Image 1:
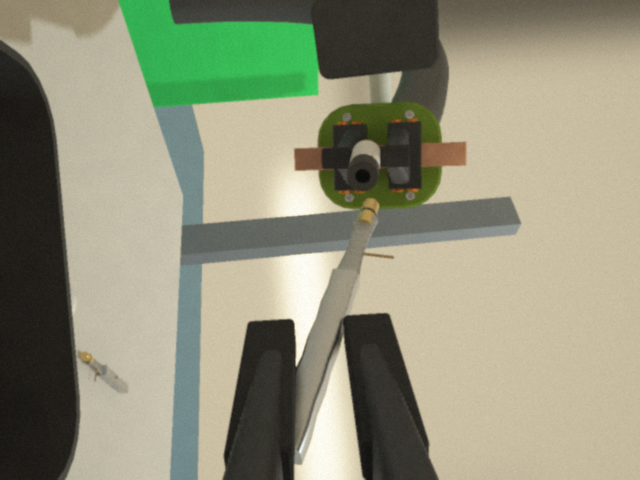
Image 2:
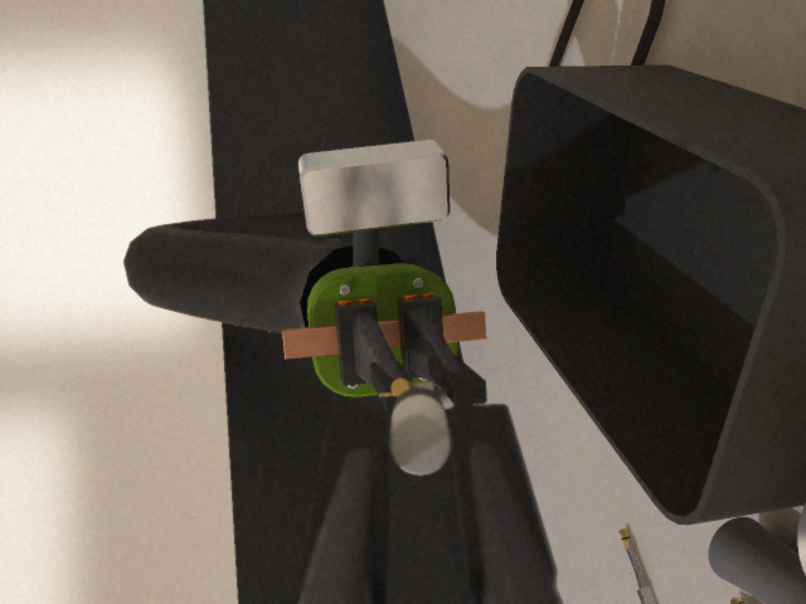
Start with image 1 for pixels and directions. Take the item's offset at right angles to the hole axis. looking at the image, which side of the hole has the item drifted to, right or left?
right
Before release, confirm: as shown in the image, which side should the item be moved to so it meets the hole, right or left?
Left
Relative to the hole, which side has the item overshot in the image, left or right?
Right
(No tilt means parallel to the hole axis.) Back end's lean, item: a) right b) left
b
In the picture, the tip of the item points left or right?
right
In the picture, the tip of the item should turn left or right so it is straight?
left
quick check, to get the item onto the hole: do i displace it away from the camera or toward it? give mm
away from the camera, 2 mm
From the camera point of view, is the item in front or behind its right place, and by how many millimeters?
In front, 2 mm
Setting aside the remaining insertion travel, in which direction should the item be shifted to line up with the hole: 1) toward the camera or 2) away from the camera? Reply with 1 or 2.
2
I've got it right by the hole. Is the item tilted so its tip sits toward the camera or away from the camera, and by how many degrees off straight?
Tip toward the camera, 15°
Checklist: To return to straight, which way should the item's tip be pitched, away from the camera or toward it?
The tip should be pitched 15° away from the camera.
